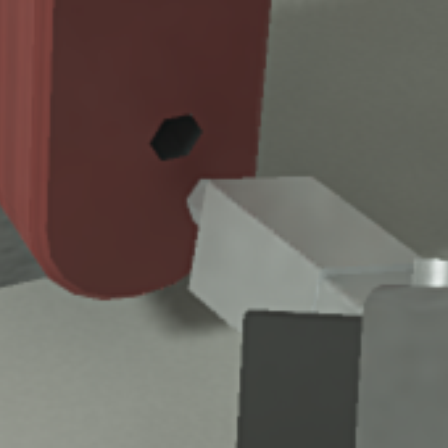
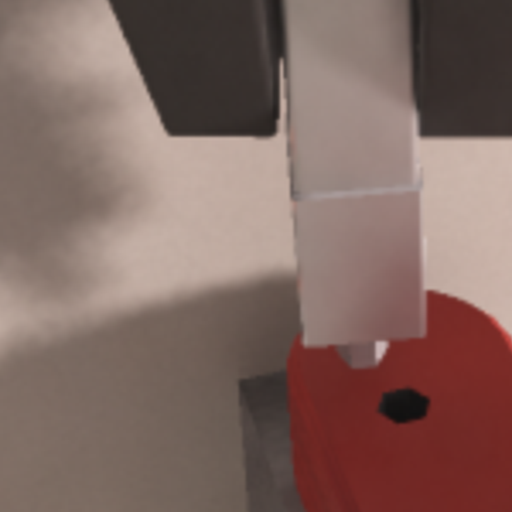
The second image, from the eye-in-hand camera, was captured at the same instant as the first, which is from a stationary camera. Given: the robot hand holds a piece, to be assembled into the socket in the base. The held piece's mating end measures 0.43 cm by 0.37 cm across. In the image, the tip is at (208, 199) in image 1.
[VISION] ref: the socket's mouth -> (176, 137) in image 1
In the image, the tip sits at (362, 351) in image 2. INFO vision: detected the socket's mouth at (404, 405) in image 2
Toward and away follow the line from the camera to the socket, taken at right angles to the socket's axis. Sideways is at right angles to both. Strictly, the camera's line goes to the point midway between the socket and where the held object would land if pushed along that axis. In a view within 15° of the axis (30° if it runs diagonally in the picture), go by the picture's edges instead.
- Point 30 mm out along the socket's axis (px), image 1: (342, 361)
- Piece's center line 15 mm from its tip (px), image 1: (300, 272)
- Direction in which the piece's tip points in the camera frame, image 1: [-0.49, -0.45, 0.75]
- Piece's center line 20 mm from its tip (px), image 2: (354, 191)
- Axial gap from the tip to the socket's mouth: 2.4 mm
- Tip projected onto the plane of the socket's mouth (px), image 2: (363, 373)
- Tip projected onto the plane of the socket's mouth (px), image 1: (195, 182)

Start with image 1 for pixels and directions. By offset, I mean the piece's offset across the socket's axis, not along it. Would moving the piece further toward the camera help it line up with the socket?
Yes

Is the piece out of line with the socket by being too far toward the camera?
No

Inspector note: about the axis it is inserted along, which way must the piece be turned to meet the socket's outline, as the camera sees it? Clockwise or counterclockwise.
counterclockwise

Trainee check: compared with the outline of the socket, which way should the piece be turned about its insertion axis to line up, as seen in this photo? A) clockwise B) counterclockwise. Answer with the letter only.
B

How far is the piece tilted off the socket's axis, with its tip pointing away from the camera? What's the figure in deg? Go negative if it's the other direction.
8

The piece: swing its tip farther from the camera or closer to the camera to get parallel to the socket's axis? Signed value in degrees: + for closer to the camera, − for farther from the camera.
8
